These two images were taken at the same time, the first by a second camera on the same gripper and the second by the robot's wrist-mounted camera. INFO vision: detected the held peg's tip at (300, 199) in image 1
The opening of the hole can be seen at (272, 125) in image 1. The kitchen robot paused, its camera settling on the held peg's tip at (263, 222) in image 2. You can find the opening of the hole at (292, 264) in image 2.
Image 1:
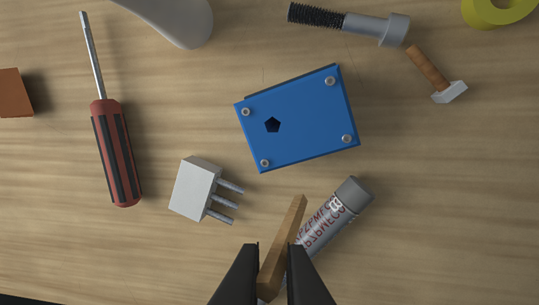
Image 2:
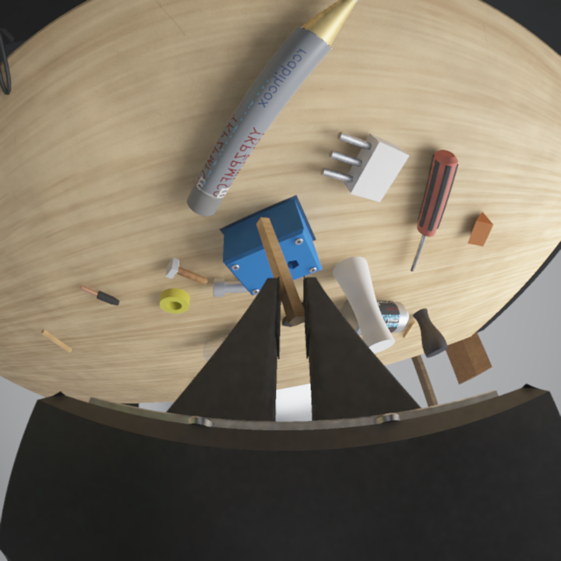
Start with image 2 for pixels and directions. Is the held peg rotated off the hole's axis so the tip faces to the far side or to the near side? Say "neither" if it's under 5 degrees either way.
neither
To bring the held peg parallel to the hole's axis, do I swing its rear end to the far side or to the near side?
Near side
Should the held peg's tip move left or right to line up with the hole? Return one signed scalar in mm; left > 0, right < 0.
-11.3
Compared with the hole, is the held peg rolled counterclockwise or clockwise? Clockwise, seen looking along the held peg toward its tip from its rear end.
Clockwise
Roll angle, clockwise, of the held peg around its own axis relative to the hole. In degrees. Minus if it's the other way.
21
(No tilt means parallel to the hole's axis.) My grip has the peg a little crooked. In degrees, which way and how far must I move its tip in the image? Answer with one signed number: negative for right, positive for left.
-7°
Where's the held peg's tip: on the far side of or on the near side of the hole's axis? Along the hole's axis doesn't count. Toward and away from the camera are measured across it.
Near side
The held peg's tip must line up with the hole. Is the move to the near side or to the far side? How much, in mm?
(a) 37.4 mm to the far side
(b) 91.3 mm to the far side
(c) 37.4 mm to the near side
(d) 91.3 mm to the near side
a
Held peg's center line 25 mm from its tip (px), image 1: (290, 226)
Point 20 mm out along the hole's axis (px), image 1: (264, 133)
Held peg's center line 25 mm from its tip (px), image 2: (275, 256)
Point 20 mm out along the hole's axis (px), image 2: (298, 290)
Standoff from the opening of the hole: 3.1 mm
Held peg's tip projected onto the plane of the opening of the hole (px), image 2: (263, 219)
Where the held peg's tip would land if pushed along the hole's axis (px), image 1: (300, 197)
